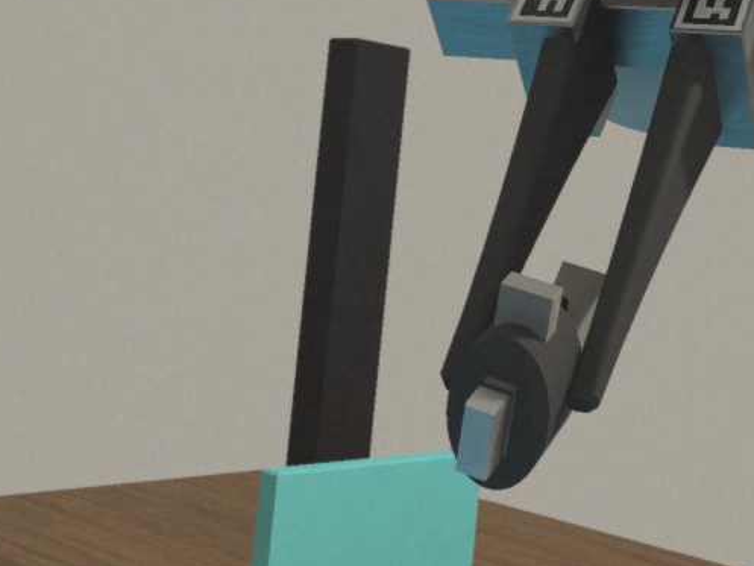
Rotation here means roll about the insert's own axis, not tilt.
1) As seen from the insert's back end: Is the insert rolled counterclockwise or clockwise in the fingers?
counterclockwise
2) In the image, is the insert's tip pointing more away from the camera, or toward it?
toward
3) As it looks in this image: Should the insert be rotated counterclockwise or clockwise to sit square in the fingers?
counterclockwise
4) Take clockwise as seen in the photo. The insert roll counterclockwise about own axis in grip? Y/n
no
